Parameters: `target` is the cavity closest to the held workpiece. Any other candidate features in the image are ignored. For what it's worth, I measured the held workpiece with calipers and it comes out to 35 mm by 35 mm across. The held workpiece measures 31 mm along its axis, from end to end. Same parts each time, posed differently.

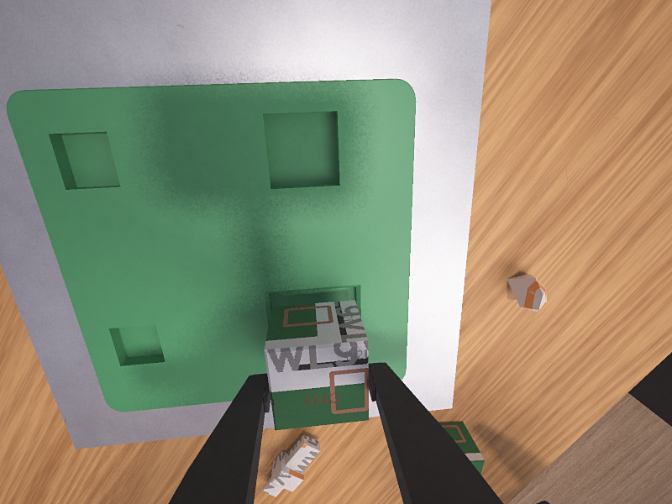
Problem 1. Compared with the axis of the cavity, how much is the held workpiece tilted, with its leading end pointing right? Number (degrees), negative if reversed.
0

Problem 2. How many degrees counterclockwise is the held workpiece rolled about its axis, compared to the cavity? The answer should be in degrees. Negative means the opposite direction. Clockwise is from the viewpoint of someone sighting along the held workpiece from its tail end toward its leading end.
0

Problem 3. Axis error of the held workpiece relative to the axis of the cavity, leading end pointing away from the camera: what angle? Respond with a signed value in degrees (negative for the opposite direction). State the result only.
0

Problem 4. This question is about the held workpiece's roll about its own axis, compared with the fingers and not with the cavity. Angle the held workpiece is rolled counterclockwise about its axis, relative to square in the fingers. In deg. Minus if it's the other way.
0

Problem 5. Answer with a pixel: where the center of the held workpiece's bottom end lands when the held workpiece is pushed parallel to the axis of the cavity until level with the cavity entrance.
(315, 330)

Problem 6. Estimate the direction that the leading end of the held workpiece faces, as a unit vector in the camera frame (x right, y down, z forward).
[-0.09, -0.33, 0.94]

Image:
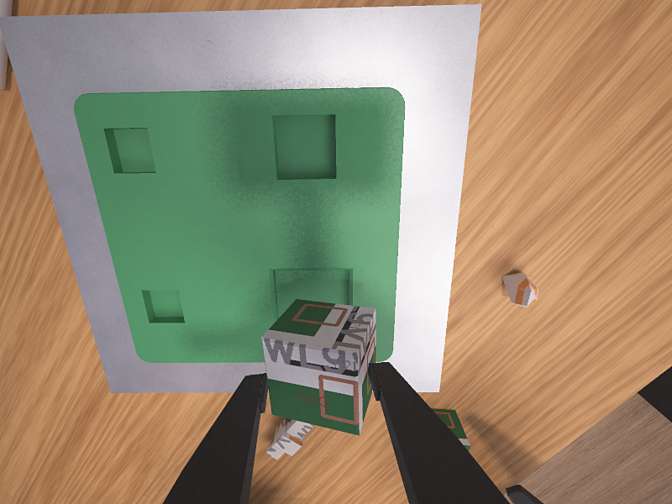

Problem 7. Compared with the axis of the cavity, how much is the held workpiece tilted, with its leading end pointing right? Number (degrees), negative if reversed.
+17

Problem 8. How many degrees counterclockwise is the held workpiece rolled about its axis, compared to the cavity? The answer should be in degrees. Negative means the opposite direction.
+1

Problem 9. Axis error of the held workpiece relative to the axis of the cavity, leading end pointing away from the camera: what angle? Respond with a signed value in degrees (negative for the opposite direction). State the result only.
-2

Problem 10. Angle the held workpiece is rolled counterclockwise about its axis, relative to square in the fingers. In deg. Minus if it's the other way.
0

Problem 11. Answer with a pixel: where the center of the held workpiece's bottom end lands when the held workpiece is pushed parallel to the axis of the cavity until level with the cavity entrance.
(337, 305)

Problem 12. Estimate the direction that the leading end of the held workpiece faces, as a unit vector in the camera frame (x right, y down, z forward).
[0.31, -0.33, 0.89]

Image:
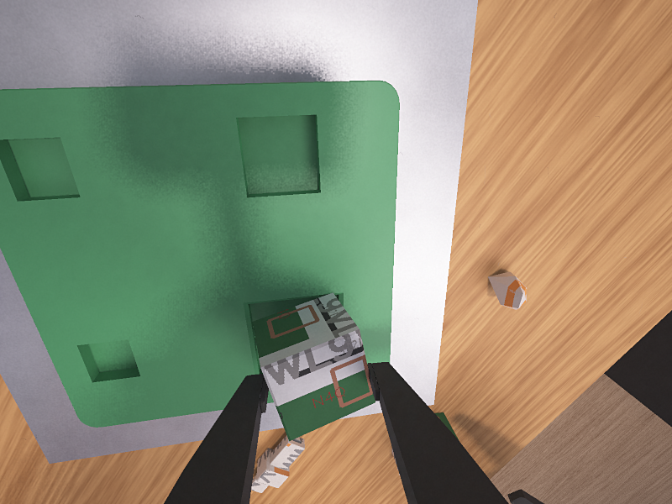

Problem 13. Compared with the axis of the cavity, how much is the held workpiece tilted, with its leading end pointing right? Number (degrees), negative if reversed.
-10

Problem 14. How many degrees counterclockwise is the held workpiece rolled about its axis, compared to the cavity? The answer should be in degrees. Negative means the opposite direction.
+10

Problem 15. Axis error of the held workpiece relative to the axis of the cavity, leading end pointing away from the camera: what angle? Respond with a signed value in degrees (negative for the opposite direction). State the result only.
+3

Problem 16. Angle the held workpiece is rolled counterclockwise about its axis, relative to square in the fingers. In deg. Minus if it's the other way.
+10

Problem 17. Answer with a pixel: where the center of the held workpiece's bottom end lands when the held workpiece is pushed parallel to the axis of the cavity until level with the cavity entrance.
(303, 334)

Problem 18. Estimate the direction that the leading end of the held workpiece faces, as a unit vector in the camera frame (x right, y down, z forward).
[-0.31, -0.31, 0.90]

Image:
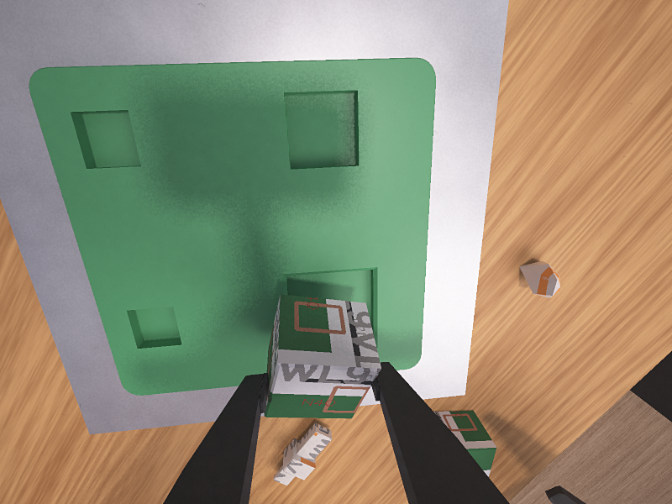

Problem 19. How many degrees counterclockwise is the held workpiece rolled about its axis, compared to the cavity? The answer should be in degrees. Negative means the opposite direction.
-15

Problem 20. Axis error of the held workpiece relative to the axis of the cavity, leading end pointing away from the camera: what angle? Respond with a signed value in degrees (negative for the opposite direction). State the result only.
-20

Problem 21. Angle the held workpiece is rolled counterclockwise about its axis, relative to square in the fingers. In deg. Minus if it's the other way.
-15

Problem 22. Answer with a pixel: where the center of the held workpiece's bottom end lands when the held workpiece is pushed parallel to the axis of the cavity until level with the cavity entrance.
(314, 314)

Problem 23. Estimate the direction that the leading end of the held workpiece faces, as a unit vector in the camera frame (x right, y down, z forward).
[-0.10, -0.63, 0.77]

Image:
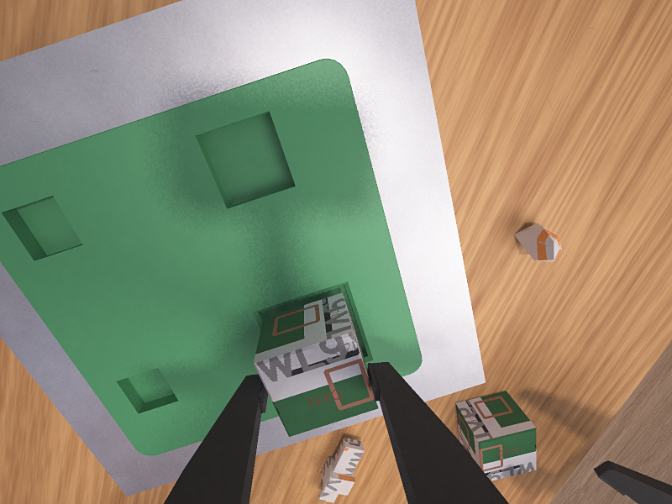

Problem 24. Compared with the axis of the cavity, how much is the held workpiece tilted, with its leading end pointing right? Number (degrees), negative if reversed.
0

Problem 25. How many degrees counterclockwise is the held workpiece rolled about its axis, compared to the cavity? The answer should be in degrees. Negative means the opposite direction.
0

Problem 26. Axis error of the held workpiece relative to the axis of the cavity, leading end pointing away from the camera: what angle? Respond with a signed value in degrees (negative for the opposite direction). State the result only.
0

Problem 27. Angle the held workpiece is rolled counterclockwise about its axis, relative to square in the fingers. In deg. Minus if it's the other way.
+15

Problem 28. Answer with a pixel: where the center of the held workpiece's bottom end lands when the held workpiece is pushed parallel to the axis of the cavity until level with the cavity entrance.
(315, 337)

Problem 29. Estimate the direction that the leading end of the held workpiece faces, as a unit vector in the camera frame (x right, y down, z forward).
[-0.09, -0.33, 0.94]

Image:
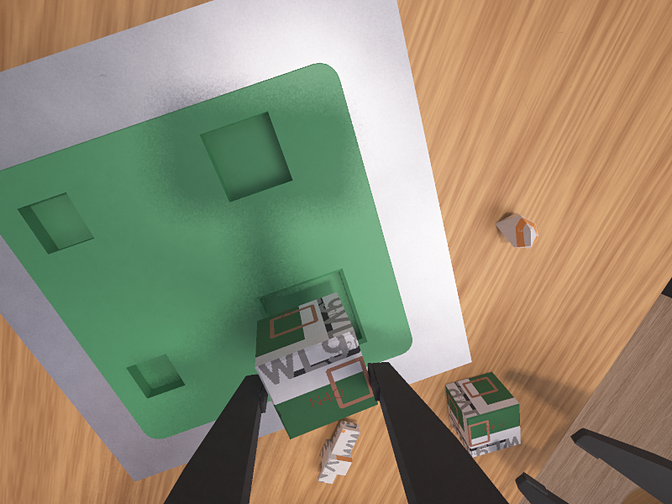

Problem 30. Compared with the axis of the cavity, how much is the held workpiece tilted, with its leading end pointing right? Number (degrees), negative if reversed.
-4

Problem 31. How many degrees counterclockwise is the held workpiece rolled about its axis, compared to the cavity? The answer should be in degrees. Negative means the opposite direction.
-1

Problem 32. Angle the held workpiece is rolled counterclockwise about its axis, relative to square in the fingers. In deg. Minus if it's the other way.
+14

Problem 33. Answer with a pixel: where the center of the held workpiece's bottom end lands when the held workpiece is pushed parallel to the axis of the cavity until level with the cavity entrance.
(308, 323)

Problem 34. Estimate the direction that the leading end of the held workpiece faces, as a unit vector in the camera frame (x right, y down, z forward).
[-0.19, -0.32, 0.93]

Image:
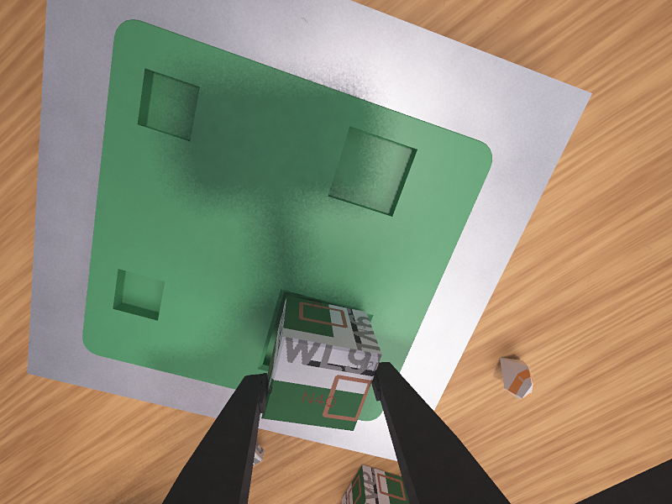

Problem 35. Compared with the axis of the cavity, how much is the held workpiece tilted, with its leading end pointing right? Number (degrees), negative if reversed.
-5

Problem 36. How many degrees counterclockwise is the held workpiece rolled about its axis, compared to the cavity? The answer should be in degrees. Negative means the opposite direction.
+2

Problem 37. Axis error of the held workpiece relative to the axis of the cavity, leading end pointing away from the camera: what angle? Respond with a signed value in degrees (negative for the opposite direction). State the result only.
-1

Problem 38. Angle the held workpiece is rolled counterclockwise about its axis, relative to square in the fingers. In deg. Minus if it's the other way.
-18

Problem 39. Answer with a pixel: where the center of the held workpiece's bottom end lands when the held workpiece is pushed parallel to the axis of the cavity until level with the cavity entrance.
(317, 334)

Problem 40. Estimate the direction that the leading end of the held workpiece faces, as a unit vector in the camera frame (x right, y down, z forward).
[-0.09, -0.33, 0.94]

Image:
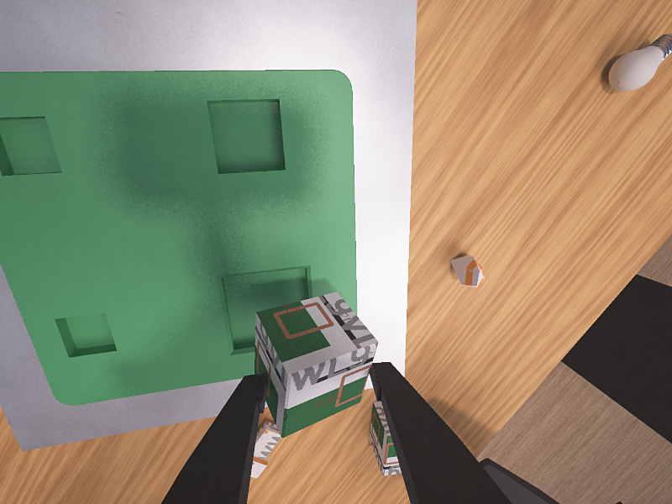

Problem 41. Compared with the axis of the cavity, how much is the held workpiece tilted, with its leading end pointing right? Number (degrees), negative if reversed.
-18

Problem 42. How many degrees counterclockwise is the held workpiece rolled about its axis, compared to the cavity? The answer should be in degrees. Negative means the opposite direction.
-6

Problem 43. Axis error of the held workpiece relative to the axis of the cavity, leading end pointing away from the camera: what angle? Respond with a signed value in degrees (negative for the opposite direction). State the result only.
-17

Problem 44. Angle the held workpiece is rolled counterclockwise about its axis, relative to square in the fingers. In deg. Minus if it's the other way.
-10

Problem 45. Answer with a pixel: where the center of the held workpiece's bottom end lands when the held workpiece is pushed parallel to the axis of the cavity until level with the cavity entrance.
(291, 308)

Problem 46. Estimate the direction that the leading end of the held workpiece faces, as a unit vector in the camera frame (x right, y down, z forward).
[-0.50, -0.52, 0.70]
